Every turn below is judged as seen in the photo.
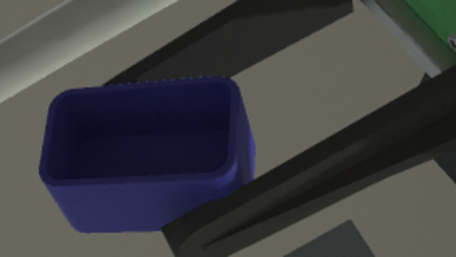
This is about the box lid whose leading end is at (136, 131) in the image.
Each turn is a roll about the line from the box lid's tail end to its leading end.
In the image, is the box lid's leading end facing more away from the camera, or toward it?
toward
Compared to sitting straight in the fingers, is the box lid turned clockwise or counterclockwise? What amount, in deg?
31° clockwise
